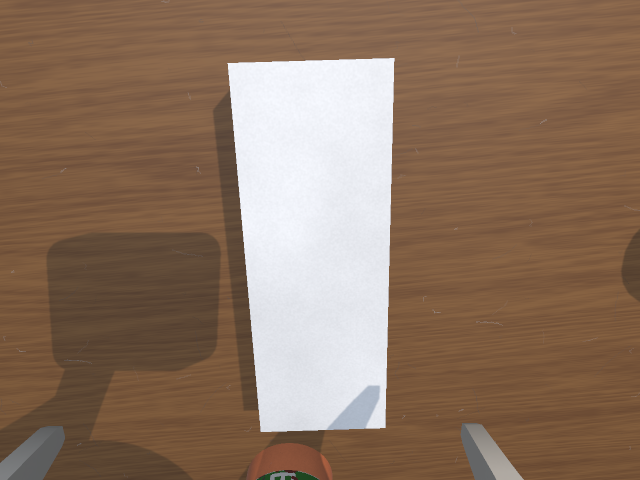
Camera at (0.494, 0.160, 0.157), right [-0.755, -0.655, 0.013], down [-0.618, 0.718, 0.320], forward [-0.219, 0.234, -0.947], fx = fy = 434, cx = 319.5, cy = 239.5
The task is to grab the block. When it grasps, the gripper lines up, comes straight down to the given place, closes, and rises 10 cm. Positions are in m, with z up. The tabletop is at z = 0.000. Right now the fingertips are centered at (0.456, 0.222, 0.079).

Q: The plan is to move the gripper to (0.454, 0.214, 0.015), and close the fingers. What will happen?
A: It's held firmly, and lifts cleanly.

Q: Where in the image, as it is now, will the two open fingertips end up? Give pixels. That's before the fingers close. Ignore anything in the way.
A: (177, 289) and (425, 288)

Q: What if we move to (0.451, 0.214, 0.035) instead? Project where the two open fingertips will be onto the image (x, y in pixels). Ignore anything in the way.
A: (167, 320) and (446, 319)

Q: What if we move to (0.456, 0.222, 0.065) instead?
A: (94, 391) and (443, 388)
